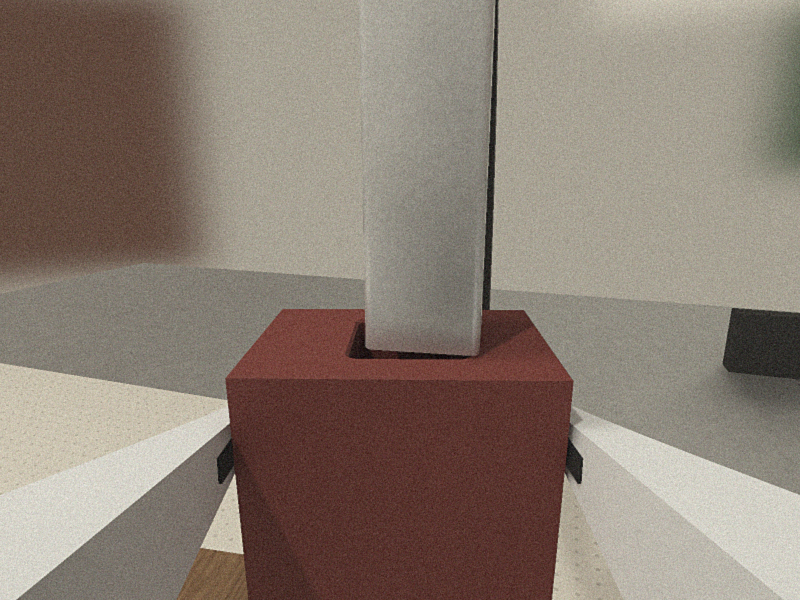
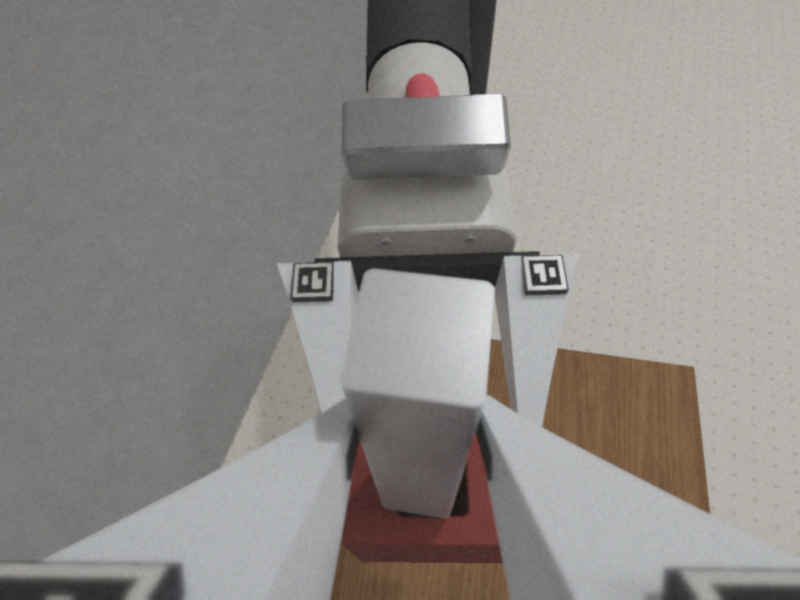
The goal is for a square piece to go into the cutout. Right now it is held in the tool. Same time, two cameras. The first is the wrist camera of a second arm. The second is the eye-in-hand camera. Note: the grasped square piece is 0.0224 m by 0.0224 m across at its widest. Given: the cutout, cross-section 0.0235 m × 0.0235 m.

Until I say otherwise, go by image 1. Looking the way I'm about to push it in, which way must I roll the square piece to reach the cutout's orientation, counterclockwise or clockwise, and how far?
Counterclockwise, 8°.
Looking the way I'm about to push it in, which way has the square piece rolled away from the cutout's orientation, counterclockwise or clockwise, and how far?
Clockwise, 8°.
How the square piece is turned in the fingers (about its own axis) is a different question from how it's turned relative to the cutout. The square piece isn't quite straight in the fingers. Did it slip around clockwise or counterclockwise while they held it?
It slipped around clockwise, 8 degrees.
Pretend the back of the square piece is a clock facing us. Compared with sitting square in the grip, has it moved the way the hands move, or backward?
It has moved the way the hands move, 8°.
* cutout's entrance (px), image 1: (408, 336)
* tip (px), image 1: (427, 333)
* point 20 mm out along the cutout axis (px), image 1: (408, 244)
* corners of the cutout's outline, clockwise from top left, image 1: (359, 319), (458, 320), (469, 358), (347, 357)
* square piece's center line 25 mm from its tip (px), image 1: (429, 215)
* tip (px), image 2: (420, 478)
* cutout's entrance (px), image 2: (432, 478)
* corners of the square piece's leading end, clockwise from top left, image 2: (392, 440), (456, 450), (449, 519), (381, 508)
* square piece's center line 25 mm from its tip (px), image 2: (420, 459)
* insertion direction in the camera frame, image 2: [0.03, 0.52, 0.85]
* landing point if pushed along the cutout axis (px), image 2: (420, 478)
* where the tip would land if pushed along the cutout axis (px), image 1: (427, 336)
